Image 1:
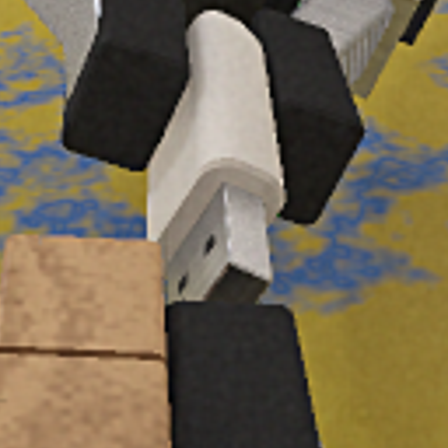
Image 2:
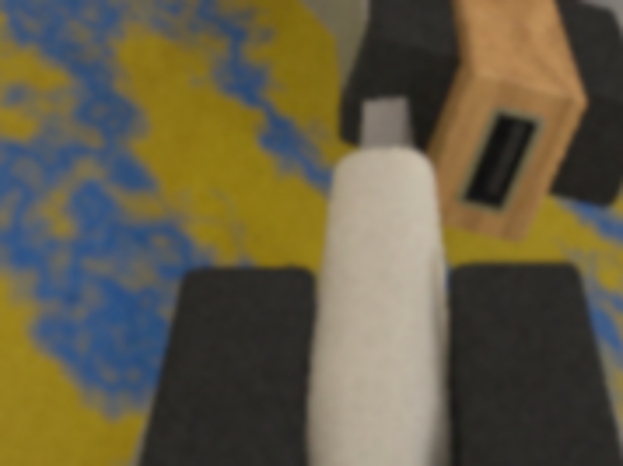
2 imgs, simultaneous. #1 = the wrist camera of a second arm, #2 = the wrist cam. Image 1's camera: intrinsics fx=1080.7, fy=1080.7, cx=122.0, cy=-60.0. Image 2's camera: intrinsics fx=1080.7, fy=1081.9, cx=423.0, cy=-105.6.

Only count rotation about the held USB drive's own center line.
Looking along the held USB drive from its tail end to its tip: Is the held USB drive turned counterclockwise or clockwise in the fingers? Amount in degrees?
Counterclockwise, 6°

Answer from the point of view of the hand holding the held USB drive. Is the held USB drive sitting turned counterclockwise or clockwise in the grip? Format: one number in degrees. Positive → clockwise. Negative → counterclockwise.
-6
